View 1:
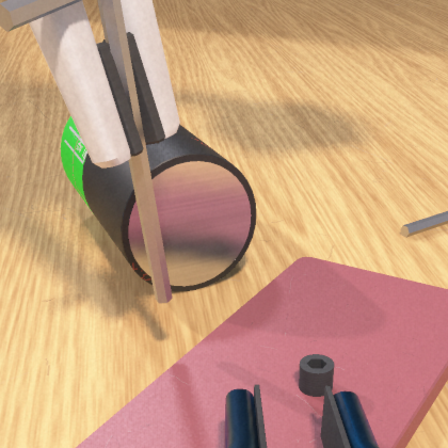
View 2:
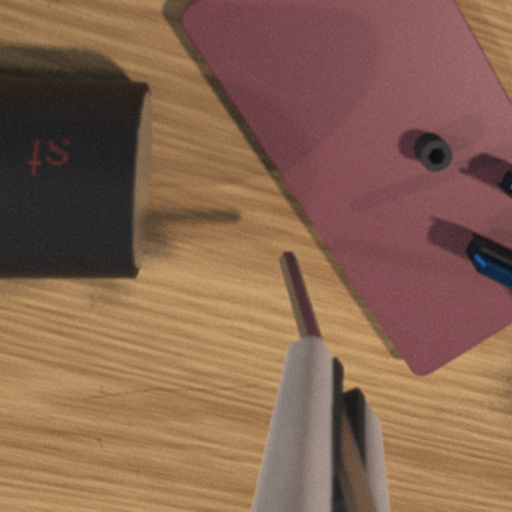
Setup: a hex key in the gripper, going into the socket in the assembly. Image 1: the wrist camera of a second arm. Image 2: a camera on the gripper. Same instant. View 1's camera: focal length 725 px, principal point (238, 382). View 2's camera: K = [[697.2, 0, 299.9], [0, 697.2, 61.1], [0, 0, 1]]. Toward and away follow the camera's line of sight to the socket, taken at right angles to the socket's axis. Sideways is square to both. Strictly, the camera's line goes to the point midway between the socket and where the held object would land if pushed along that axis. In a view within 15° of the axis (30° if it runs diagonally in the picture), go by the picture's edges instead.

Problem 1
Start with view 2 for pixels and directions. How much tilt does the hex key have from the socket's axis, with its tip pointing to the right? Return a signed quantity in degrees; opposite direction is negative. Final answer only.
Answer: -1
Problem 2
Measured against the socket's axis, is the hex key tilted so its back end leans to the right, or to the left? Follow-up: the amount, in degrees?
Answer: Right, 1°
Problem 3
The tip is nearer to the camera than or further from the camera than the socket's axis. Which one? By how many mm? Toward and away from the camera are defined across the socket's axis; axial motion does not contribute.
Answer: Further, 2.7 mm
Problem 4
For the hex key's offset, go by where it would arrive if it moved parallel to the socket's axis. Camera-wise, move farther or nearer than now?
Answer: Nearer
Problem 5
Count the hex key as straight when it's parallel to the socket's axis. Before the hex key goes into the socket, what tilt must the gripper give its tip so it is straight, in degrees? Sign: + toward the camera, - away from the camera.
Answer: -7°
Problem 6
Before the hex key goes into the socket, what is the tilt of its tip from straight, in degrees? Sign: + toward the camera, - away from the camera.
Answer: +7°
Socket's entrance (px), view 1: (316, 363)
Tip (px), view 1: (164, 299)
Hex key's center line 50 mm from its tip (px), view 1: (113, 26)
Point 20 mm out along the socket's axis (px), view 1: (322, 261)
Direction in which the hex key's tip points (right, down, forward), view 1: [0.08, 0.74, 0.67]
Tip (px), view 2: (287, 257)
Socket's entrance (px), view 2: (436, 156)
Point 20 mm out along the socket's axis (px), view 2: (475, 198)
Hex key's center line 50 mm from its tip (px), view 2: (360, 502)
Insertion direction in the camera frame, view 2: [-0.12, -0.20, 0.97]
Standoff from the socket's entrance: 3.8 mm
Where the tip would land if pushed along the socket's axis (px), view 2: (285, 248)
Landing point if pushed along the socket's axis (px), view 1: (165, 316)
